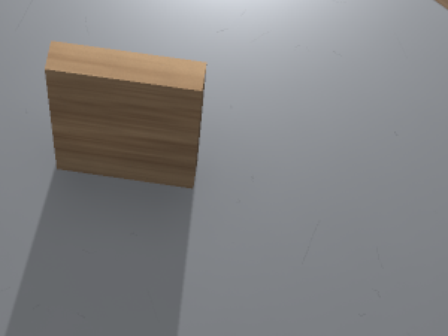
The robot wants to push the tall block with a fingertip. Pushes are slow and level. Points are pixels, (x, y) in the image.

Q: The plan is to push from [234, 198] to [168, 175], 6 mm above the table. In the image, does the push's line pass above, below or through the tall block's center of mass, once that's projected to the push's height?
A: Through it

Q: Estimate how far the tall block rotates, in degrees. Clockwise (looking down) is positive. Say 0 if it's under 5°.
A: 0
